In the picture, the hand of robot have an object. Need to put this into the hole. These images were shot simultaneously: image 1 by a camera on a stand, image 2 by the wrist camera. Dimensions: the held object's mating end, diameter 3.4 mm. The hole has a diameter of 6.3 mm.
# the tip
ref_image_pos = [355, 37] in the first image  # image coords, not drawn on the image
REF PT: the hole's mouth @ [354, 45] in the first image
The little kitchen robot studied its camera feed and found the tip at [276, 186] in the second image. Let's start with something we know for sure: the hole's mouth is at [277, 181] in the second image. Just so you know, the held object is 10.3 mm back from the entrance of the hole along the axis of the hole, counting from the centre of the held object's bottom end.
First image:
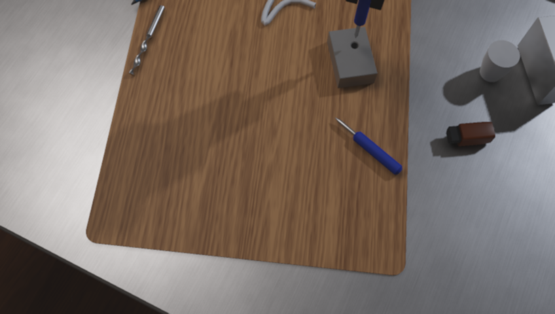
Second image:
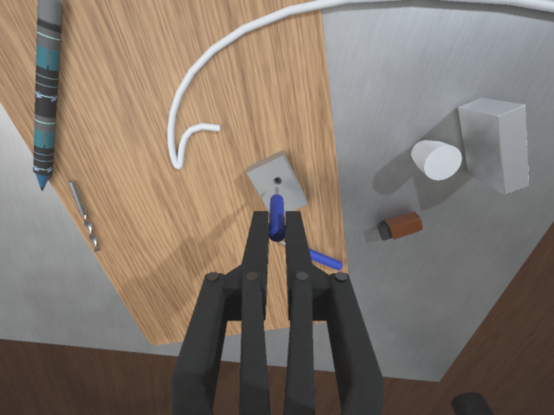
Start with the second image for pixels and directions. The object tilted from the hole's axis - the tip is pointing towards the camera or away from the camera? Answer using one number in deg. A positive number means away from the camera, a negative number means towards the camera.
-0.5
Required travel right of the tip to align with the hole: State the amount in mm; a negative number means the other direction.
0.8
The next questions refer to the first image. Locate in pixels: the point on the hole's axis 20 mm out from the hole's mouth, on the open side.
[358, 31]
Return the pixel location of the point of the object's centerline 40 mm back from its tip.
[363, 8]
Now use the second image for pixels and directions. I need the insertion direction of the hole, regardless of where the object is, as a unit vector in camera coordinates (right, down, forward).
[0.00, -0.46, 0.89]
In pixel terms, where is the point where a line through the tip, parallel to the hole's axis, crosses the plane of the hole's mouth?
[276, 181]
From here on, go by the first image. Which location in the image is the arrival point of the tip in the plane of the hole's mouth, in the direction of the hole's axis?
[353, 44]
